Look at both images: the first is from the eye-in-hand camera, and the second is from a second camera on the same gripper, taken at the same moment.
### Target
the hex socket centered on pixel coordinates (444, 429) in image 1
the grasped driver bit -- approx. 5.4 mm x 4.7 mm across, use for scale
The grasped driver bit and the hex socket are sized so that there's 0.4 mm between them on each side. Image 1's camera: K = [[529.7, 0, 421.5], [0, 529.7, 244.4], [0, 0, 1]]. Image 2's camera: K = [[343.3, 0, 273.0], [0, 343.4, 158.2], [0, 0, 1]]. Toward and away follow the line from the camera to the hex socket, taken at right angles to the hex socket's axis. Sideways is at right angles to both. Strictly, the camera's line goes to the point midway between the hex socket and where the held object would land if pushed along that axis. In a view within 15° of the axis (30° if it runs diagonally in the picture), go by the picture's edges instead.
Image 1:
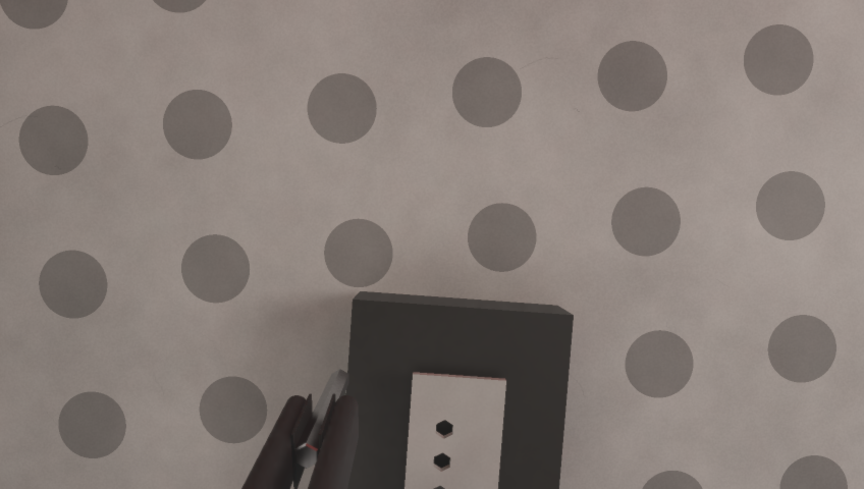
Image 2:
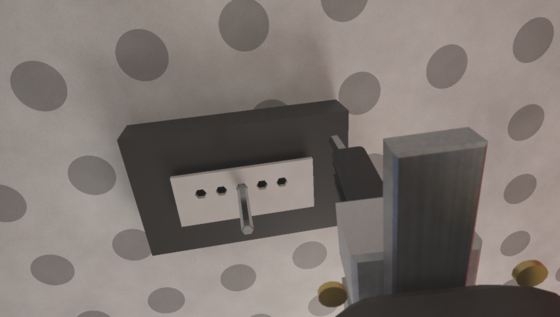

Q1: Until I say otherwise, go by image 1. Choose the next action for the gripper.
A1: Swing the grasped driver bit's tail end 4° nearer to the camera, pivoting on its tip. Turn it 4° clockwise, as seen from its tail end. Move the grasped driver bit 33 mm to the right and 19 mm further from the camera. Then guide it straight in.
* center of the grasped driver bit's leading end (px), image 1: (340, 377)
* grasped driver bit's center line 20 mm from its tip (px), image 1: (327, 408)
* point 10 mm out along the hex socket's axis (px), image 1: (445, 442)
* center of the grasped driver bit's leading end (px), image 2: (334, 140)
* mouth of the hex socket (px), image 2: (282, 182)
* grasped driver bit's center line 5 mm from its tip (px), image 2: (337, 144)
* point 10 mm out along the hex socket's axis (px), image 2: (285, 191)
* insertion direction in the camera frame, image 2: [-0.15, -0.43, 0.89]
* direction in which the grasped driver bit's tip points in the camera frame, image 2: [-0.08, -0.44, 0.89]
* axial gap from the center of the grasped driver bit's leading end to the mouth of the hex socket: 24 mm
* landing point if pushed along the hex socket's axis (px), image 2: (319, 122)
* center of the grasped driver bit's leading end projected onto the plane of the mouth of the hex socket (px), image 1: (352, 356)
